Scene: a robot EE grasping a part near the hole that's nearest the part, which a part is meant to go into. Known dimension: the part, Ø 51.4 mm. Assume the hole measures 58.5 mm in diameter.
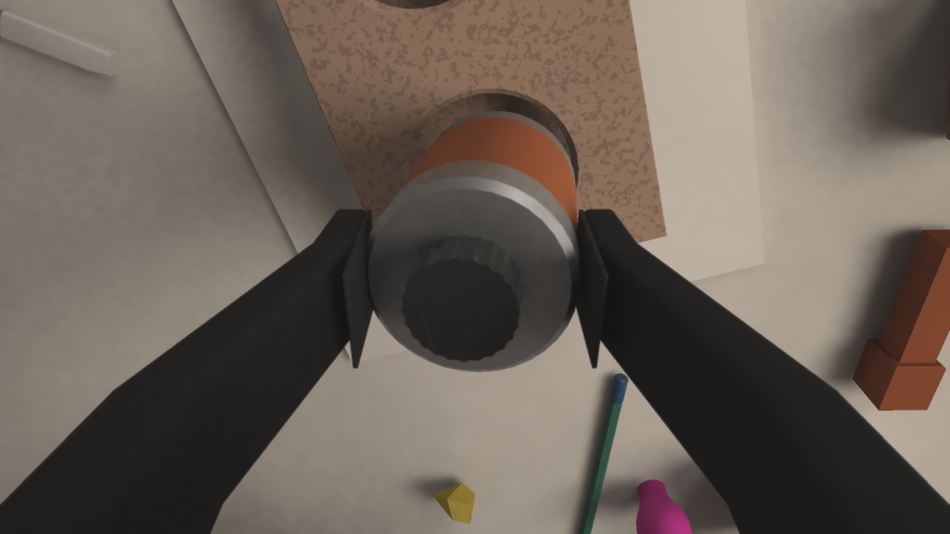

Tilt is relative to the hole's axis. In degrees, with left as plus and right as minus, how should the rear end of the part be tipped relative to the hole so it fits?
-7°

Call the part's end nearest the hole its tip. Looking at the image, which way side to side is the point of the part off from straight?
Right

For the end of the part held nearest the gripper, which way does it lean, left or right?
left

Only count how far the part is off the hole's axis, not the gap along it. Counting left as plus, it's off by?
-2.3 mm

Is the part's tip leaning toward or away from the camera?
It's leaning away from the camera.

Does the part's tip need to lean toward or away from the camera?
It needs to lean toward the camera.

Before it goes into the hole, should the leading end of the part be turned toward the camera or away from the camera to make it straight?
toward

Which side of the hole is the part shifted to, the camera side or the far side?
The camera side, 1.0 mm.

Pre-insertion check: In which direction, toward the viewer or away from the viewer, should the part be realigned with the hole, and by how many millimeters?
Away from the viewer, 1.0 mm
